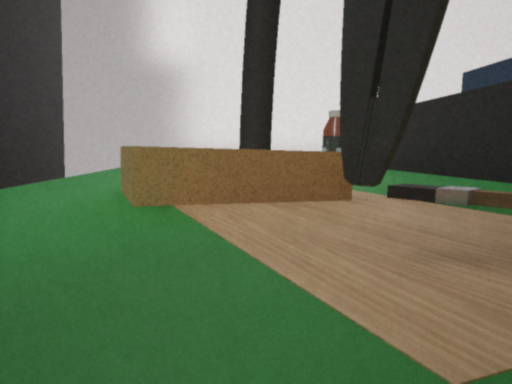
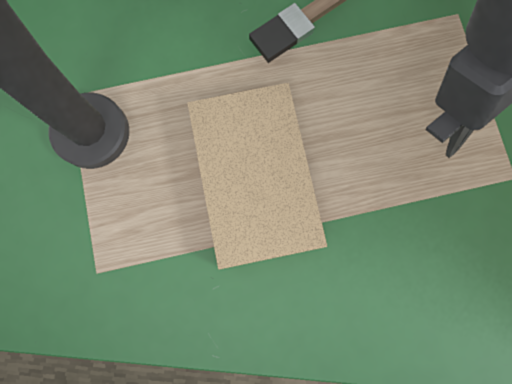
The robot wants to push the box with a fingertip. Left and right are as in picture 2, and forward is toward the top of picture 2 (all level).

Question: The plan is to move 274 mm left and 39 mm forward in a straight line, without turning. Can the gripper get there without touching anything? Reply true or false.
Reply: false
